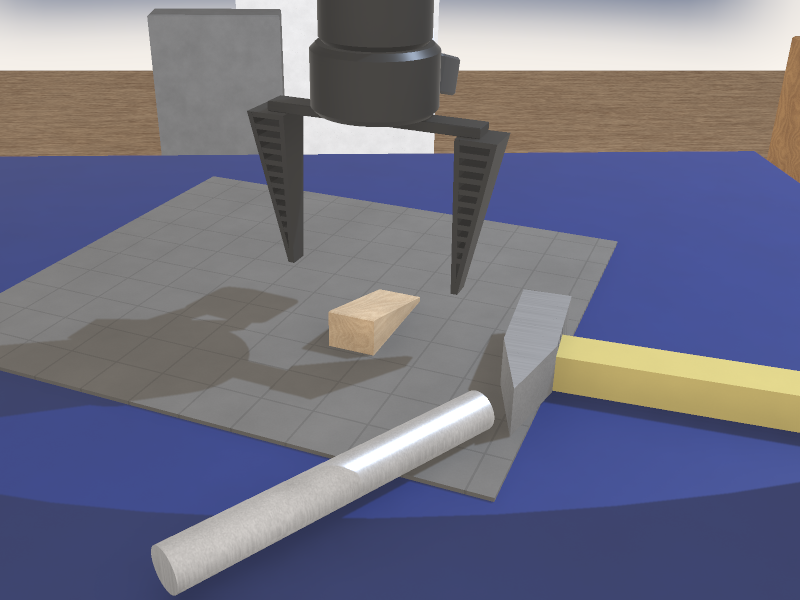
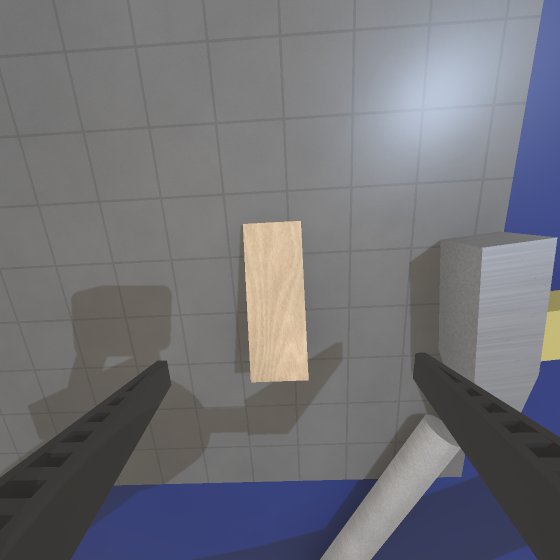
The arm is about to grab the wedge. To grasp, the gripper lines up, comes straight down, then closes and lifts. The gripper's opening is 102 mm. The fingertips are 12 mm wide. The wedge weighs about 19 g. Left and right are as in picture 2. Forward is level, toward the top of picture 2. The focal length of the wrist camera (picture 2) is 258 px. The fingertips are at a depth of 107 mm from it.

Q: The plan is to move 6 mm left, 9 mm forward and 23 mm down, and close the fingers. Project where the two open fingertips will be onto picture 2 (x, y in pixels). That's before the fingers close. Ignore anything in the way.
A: (174, 328) and (380, 321)

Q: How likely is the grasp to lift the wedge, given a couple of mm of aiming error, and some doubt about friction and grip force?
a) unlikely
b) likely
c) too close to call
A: a

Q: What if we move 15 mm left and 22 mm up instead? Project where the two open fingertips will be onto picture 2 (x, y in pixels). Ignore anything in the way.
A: (98, 410) and (400, 403)

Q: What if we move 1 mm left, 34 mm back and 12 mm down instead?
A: (186, 416) and (390, 412)
